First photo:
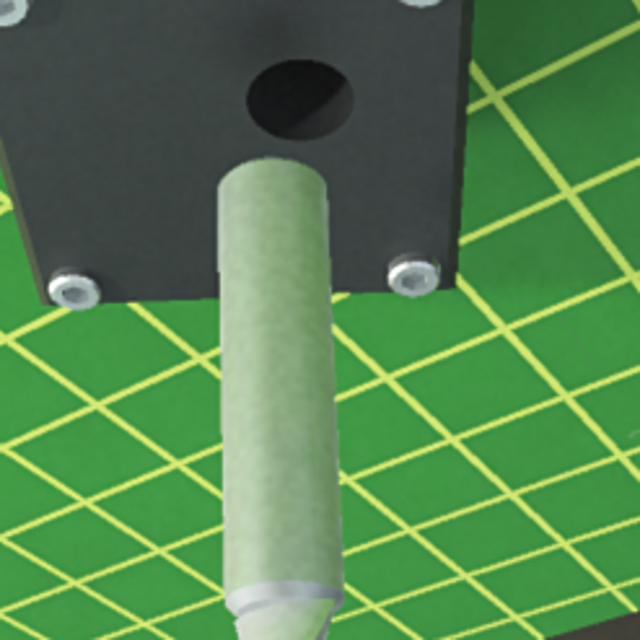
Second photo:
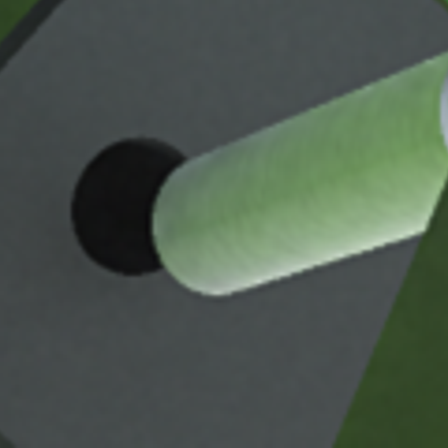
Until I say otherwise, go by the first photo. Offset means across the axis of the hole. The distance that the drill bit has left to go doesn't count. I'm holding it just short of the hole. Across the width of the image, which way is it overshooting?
To the left.
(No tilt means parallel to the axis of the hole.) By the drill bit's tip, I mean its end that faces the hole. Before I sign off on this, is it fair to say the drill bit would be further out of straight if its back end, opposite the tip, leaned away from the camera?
Yes
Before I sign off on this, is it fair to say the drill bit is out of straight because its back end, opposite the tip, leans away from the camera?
Yes
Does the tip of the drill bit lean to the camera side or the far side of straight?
It leans to the camera side, by 9°.
